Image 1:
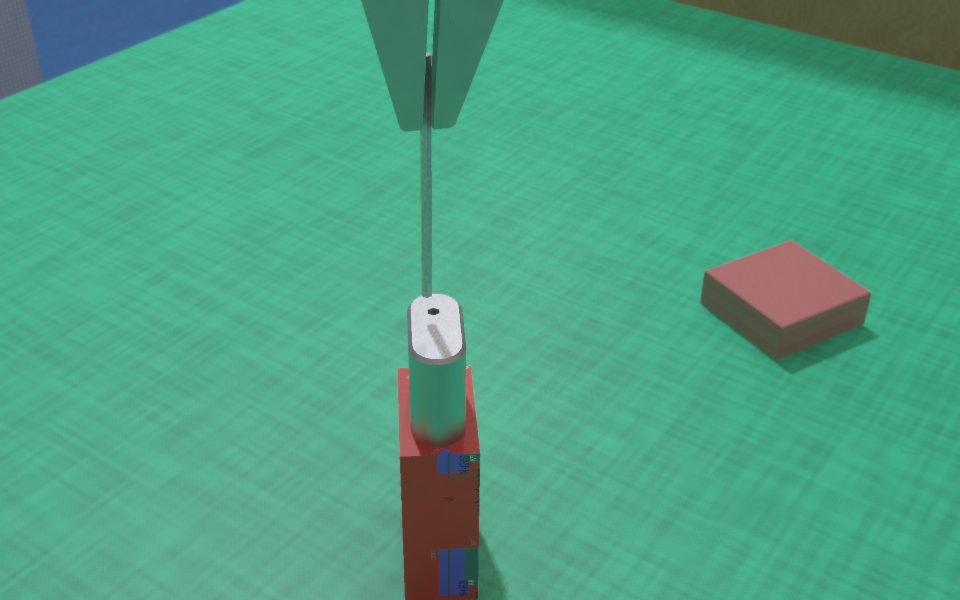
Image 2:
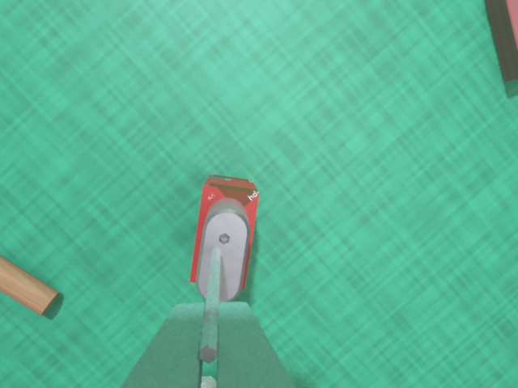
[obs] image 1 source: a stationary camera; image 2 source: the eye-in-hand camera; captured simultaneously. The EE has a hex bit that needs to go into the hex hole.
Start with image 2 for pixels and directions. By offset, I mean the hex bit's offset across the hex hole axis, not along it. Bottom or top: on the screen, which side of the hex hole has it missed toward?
bottom
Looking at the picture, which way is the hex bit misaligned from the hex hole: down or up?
Down
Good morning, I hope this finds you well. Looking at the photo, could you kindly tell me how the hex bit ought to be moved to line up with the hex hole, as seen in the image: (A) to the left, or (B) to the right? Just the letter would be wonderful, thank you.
B
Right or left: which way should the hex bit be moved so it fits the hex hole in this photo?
right
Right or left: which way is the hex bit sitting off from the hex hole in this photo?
left
